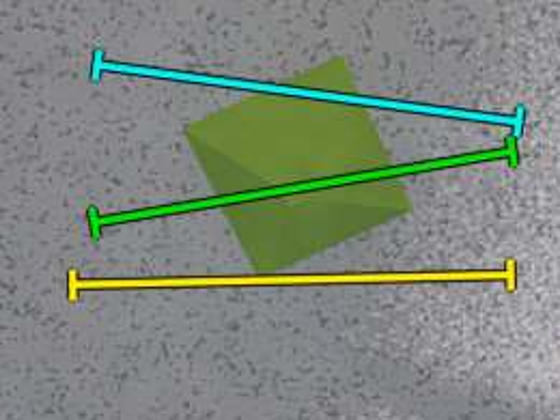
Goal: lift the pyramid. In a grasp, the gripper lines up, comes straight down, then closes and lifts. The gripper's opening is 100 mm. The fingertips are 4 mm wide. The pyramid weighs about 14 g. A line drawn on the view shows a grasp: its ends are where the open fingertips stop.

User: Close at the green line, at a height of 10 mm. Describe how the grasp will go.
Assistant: It slips out of the fingers as they lift.
